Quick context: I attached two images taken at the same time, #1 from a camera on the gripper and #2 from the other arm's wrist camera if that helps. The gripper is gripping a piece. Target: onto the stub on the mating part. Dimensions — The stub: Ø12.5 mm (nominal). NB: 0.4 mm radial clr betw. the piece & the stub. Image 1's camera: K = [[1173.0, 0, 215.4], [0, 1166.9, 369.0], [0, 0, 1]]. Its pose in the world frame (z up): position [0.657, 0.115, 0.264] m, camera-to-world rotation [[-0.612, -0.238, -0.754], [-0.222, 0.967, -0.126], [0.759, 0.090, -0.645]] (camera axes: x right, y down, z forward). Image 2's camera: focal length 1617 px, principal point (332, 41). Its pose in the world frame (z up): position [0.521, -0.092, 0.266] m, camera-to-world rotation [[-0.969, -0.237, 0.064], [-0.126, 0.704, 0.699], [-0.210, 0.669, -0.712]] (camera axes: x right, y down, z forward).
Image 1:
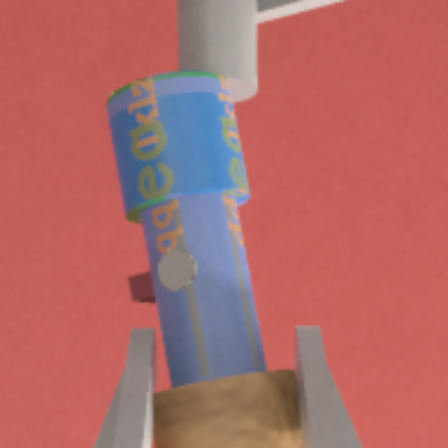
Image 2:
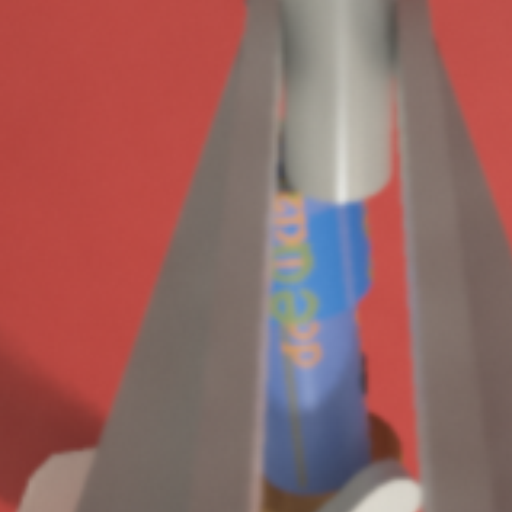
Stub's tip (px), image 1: (217, 90)
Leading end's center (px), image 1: (167, 94)
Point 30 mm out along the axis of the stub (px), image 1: (219, 279)
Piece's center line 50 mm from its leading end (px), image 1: (225, 413)
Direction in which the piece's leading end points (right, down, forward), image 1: [-0.18, -0.98, 0.10]
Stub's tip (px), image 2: (337, 168)
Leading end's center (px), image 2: (281, 153)
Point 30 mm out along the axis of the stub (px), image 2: (337, 357)
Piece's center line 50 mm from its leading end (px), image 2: (319, 483)
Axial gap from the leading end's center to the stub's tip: 0.0017 m
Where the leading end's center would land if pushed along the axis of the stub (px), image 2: (281, 141)
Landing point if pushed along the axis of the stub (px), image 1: (167, 83)
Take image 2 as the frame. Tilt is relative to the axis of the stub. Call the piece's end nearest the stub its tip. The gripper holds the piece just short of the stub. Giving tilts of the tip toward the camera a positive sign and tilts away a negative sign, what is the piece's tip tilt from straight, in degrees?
-8.4°
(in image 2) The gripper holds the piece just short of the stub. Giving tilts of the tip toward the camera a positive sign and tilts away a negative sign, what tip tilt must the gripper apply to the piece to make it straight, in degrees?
+8.4°
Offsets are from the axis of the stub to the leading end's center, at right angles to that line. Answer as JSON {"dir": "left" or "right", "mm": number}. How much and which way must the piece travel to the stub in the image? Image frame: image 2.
{"dir": "right", "mm": 6.6}
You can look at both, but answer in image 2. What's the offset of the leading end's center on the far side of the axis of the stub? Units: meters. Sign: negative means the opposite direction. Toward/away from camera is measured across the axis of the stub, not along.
0.0053
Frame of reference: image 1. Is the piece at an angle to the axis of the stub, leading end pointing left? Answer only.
Yes
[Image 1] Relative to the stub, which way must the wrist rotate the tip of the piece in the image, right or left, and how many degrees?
Right, 9.7 degrees
